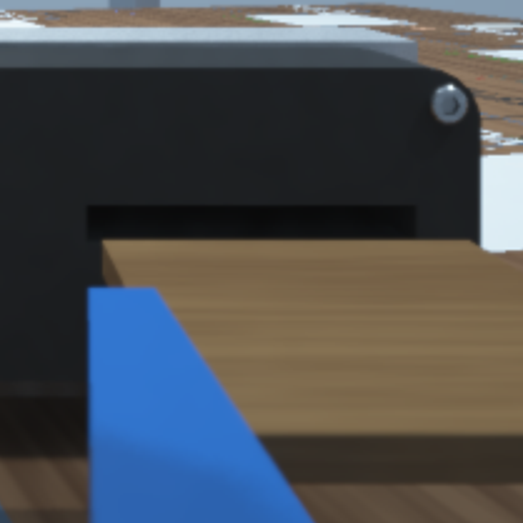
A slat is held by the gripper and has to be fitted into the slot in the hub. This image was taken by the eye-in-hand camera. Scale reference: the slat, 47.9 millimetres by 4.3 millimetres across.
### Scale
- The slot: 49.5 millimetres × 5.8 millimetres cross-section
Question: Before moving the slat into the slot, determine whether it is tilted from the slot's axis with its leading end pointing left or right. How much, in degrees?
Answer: 0°

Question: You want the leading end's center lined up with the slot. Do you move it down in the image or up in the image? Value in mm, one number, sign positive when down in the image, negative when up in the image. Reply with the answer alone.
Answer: 1

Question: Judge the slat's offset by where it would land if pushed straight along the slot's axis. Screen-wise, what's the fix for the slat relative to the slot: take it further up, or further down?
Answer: Take it further down on the screen.

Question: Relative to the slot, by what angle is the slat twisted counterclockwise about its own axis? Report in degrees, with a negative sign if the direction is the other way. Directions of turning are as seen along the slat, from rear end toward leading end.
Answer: 0

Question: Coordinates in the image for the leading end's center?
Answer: (285, 256)

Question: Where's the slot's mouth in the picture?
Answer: (251, 224)

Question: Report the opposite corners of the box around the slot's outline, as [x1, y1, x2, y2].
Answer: [85, 205, 416, 244]

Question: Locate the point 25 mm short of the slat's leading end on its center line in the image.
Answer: (347, 318)

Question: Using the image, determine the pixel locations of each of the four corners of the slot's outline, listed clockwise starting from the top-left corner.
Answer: (85, 205), (416, 205), (416, 244), (85, 244)

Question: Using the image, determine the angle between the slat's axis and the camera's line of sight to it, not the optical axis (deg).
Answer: 21°

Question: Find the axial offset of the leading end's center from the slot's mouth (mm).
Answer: 23 mm

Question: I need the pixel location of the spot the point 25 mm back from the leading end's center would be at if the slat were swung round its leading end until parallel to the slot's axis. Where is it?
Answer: (348, 318)

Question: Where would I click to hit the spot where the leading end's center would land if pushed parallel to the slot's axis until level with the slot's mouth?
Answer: (242, 214)

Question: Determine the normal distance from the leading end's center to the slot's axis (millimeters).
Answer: 2 mm
